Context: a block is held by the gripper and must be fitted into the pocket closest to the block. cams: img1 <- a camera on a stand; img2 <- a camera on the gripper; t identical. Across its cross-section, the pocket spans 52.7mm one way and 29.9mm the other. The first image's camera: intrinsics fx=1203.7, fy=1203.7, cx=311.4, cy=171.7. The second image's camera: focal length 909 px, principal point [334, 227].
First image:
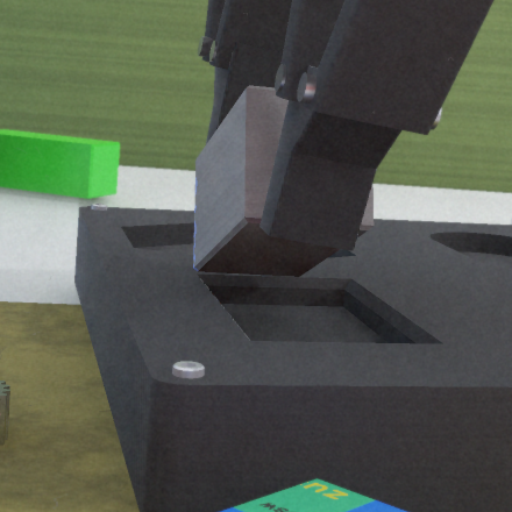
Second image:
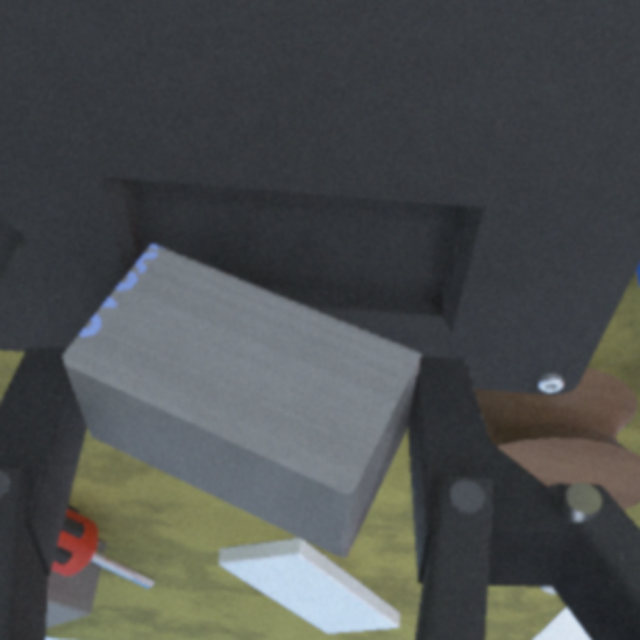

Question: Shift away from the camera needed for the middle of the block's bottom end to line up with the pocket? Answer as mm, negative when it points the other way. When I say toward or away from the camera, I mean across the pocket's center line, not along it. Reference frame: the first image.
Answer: 1
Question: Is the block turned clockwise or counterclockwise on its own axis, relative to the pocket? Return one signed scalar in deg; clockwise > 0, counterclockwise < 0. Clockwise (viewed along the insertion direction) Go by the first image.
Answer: -1
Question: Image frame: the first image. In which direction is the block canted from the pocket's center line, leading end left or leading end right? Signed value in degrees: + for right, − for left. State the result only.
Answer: 4
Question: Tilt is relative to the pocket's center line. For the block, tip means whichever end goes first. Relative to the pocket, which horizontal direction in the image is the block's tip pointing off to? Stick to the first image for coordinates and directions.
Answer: Right
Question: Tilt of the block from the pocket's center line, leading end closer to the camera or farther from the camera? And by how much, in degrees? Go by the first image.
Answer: 21° closer
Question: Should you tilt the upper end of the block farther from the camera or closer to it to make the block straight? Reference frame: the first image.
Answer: closer
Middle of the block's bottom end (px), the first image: [276, 252]
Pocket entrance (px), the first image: [307, 305]
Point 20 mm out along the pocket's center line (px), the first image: [316, 201]
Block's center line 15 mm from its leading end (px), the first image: [276, 175]
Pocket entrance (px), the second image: [292, 261]
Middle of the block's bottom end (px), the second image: [283, 335]
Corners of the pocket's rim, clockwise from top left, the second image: [117, 187], [469, 215], [441, 325], [141, 301]
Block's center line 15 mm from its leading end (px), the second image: [237, 410]
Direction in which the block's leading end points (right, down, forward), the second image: [0.43, -0.68, 0.60]
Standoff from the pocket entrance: 10 mm
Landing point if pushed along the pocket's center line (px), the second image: [289, 286]
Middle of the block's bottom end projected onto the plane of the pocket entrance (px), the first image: [272, 304]
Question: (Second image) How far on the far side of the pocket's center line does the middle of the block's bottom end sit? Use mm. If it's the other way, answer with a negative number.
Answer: 7
